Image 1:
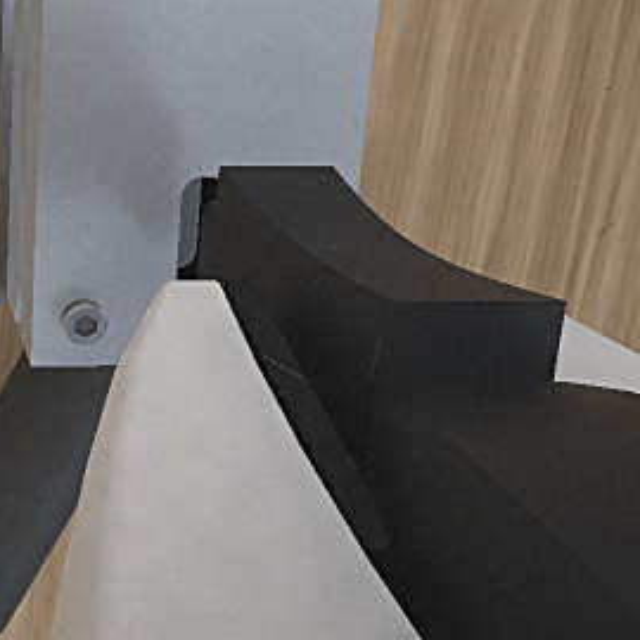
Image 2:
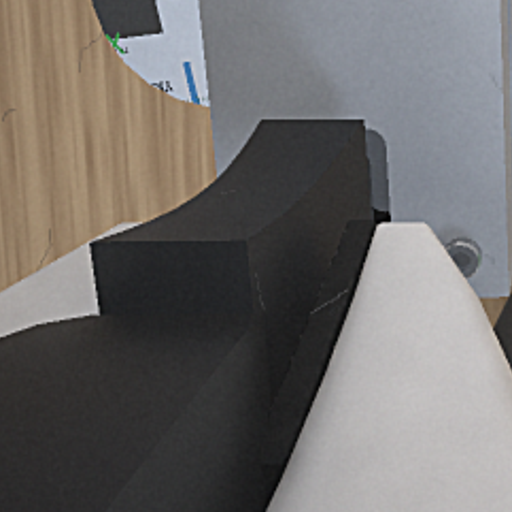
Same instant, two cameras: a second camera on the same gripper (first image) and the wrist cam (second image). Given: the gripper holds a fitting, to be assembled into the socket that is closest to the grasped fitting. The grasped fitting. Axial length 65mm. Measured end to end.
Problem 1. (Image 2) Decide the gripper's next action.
It's lined up and straight, so slide it straight in.
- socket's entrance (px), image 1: [201, 236]
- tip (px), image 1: [219, 256]
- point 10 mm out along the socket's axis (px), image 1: [240, 276]
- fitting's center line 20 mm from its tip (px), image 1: [320, 360]
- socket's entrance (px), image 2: [368, 183]
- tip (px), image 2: [353, 201]
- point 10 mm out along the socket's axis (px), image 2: [340, 219]
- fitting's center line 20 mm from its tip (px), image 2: [282, 294]
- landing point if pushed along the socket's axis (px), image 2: [367, 183]
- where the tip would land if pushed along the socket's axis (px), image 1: [200, 236]
